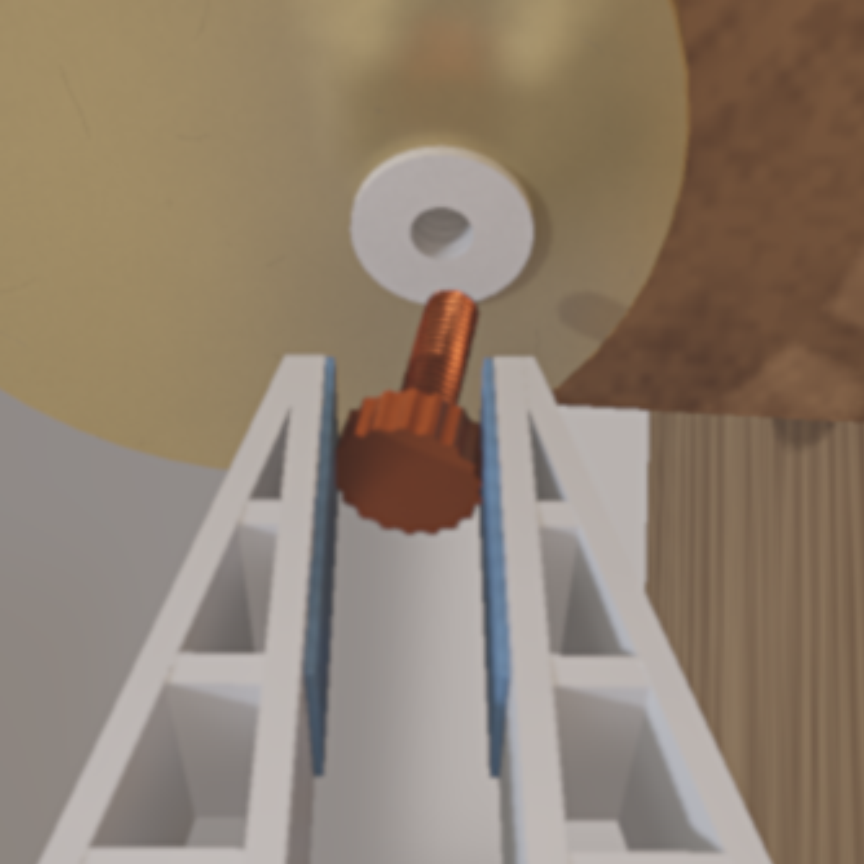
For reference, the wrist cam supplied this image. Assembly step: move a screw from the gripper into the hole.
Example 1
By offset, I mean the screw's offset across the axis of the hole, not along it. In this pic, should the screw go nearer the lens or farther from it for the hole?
Nearer

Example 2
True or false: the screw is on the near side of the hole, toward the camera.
False

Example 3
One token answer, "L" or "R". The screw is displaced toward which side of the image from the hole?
R

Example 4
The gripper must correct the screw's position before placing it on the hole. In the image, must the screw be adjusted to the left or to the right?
To the left

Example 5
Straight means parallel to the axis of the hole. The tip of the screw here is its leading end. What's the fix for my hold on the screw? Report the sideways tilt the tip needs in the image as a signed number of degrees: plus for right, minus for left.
-7°
